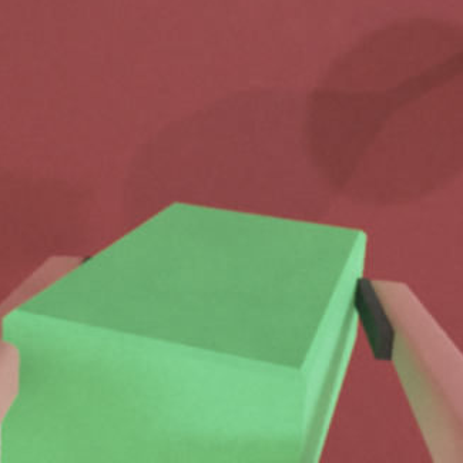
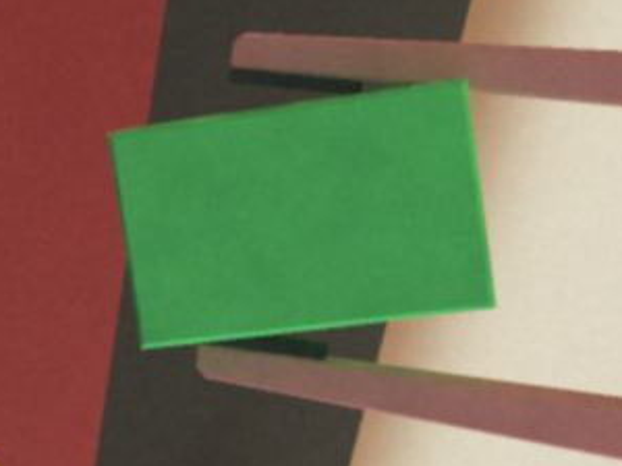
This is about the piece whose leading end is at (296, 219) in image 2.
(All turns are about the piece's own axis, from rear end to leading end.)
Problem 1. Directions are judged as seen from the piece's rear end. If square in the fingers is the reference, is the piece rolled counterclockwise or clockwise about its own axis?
clockwise
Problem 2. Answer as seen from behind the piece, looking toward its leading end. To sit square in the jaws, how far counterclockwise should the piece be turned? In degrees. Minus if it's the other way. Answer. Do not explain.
+15
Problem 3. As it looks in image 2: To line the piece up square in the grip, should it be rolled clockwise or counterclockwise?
clockwise
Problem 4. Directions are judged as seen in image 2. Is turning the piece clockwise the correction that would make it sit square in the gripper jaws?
yes
